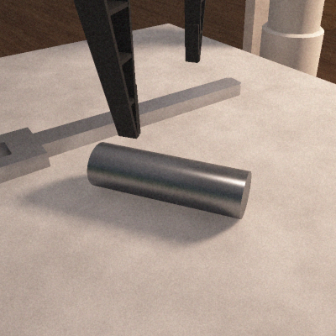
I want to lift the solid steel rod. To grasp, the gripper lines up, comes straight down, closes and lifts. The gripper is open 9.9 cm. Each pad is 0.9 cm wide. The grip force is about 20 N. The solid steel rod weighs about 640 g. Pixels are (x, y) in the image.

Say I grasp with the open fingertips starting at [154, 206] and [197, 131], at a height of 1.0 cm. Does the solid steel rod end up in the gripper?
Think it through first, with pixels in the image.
Way in: clear.
The fingers overlap it by 2.2 cm from their tips.
Width at the pads: 3.1 cm
Once gripped, the pads press on it head-on.
Weight: about 640 g
Center of mass: [169, 178], 0.2 cm horizontally from the middle of where it's gripped
The pads can hold that.
Answer: Yes
